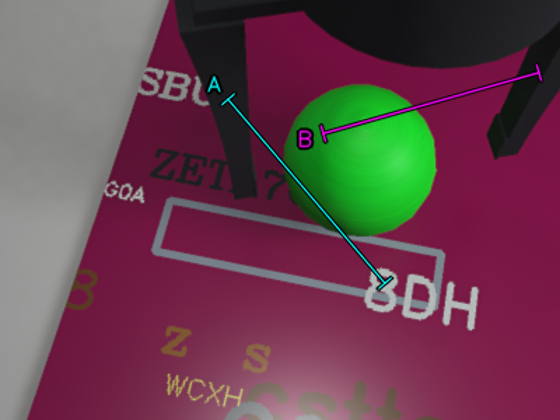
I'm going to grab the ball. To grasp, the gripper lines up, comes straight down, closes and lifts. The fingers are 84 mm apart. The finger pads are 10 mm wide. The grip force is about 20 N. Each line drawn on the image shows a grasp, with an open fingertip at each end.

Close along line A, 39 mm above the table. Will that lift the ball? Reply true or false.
false
